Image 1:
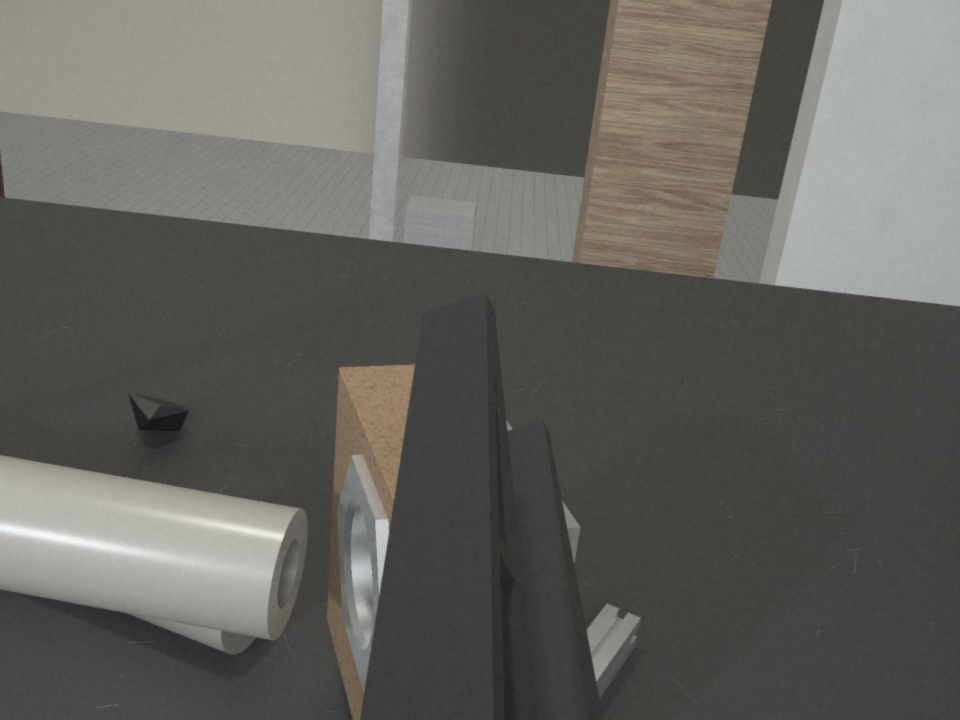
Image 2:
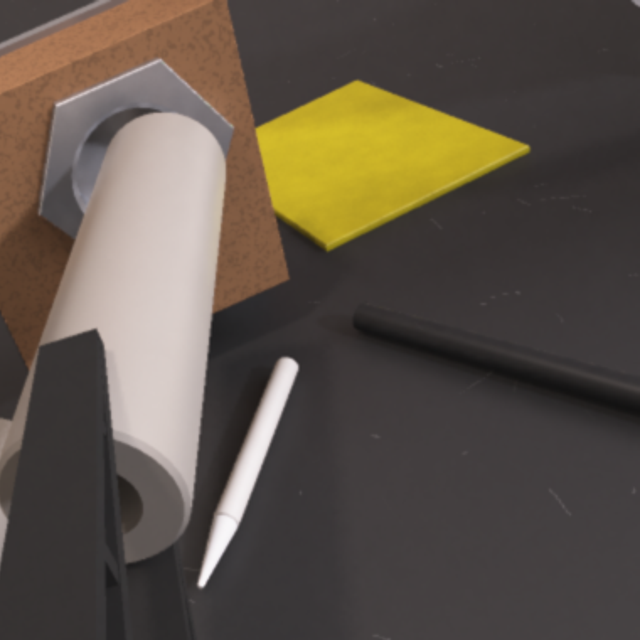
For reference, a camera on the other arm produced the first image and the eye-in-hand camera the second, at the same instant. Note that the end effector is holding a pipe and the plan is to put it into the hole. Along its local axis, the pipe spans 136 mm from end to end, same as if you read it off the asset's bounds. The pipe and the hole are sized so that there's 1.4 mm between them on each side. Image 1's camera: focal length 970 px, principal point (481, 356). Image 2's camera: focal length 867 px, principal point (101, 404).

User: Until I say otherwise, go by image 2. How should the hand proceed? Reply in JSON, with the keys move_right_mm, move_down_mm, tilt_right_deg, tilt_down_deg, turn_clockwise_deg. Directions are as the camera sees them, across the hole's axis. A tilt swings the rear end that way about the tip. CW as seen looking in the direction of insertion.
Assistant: {"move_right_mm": -2.0, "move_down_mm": 6.4, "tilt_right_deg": 24, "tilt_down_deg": -7, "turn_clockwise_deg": 0}

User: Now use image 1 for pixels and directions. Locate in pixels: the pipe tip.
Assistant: (288, 573)

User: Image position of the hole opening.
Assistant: (357, 573)

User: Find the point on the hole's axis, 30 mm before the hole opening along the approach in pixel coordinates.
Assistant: (253, 584)

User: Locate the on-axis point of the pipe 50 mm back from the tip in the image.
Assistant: (118, 542)

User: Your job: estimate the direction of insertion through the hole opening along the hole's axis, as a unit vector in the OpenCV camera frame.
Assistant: [0.95, -0.03, 0.32]

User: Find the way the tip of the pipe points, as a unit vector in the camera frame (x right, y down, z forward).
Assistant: [0.98, 0.16, -0.07]

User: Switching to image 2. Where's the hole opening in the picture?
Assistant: (137, 171)

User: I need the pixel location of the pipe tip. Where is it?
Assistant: (164, 172)

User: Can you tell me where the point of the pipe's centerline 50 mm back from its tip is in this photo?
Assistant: (145, 258)

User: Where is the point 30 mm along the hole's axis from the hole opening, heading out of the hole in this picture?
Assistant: (167, 204)

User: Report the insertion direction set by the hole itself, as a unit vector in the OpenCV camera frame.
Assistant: [-0.26, -0.54, 0.80]

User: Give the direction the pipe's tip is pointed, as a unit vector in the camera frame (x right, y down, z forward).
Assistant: [0.15, -0.65, 0.75]

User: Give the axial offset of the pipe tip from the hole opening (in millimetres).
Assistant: 20.7 mm

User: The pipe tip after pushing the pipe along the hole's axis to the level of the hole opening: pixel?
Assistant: (143, 151)

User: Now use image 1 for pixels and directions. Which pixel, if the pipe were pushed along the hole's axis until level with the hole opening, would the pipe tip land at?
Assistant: (360, 566)
